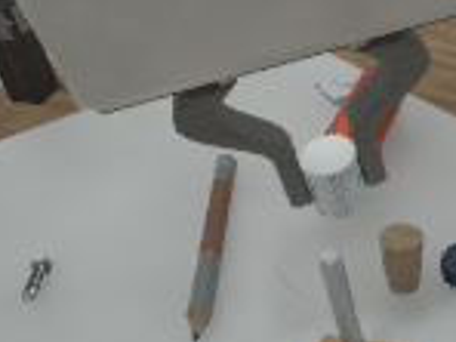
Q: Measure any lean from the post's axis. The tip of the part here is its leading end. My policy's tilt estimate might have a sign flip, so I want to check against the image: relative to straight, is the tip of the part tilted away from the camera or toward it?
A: The tip is tilted away from the camera.
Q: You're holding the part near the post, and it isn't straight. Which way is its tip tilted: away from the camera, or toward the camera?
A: away
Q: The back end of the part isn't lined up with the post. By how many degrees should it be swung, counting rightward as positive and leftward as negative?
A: +4.8°
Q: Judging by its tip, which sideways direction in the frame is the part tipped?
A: Right
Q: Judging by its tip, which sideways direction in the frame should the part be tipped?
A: Left
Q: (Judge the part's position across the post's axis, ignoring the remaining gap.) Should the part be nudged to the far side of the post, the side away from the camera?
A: No
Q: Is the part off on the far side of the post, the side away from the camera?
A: Yes
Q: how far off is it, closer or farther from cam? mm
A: farther, 5.3 mm
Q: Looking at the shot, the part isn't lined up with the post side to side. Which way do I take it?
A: Left
